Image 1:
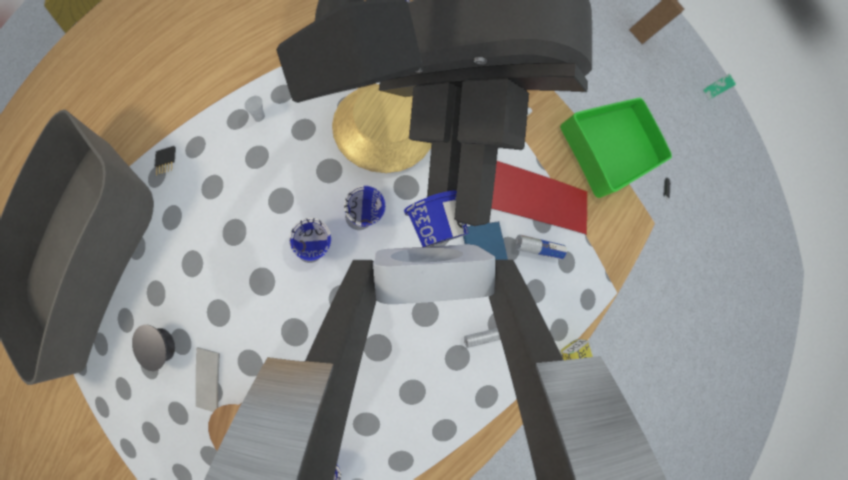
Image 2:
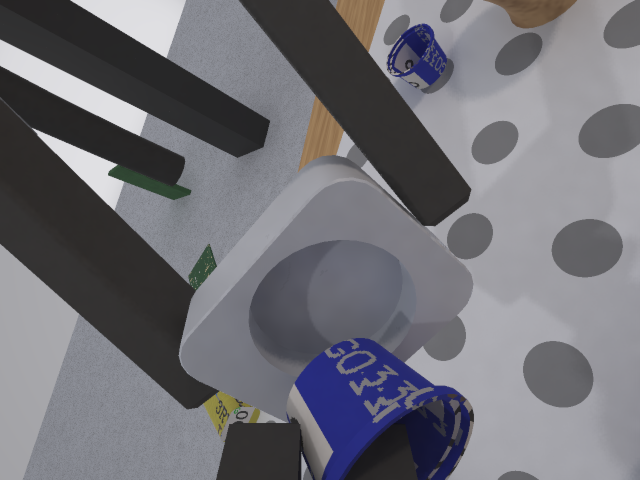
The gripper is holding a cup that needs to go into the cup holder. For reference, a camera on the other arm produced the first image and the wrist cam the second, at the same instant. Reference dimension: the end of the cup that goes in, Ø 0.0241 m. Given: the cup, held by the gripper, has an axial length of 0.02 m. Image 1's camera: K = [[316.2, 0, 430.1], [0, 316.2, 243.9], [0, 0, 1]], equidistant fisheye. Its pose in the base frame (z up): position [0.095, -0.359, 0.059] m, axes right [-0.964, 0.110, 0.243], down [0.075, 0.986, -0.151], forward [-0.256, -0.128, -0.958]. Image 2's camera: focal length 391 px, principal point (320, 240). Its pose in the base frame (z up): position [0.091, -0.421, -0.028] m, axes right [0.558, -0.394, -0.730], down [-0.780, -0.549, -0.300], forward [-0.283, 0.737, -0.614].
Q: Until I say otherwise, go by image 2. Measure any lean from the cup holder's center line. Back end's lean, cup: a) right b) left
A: a
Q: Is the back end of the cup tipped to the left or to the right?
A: right
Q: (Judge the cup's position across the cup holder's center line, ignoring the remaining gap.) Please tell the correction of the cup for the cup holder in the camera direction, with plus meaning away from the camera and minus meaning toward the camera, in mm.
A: -14.6 mm
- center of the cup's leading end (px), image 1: (445, 240)
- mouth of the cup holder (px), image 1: (426, 254)
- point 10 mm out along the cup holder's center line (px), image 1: (426, 232)
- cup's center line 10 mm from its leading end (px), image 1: (439, 221)
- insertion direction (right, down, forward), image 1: [0.03, 0.99, 0.16]
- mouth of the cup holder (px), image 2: (335, 316)
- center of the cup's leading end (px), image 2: (339, 388)
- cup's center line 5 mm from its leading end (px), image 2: (353, 405)
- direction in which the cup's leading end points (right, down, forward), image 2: [-0.49, -0.38, 0.78]
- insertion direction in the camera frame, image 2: [-0.16, -0.43, 0.89]
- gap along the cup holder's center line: 4.4 mm
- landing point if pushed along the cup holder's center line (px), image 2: (335, 372)
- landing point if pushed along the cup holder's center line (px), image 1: (445, 249)
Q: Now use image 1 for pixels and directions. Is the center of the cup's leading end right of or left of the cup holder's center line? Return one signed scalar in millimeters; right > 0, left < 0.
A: 9.2
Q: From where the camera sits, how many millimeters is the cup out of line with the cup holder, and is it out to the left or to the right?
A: 9.2 mm, to the right
